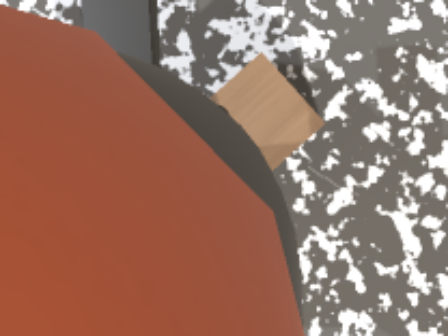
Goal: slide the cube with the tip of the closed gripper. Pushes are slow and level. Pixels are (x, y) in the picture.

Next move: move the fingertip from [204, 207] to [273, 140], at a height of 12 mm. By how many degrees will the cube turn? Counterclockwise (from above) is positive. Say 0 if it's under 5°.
51
